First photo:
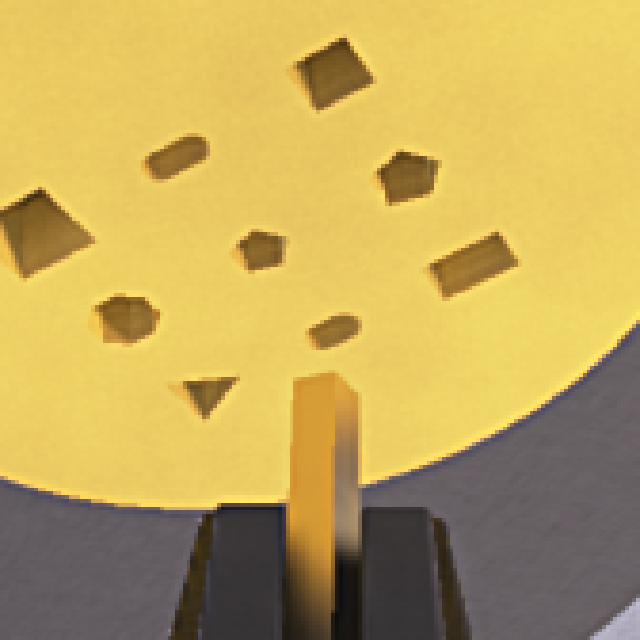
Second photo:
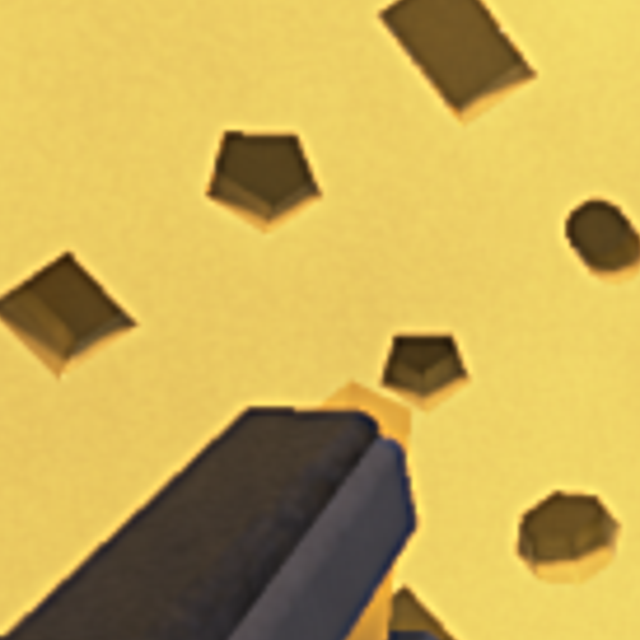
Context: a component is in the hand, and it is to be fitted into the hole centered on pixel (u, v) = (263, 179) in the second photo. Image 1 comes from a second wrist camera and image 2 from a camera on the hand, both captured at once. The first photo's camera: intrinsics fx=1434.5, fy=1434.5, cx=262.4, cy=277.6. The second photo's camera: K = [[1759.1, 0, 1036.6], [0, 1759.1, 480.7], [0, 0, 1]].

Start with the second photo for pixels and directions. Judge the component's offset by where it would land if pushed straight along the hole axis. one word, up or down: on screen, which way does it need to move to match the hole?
up
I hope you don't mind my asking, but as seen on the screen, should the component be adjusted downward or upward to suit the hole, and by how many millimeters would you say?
Upward, 15.0 mm
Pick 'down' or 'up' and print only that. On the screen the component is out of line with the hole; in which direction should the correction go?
up
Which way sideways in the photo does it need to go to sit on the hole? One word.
left
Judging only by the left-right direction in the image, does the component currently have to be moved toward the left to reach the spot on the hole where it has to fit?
Yes
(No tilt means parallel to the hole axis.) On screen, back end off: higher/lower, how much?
Lower, 10°
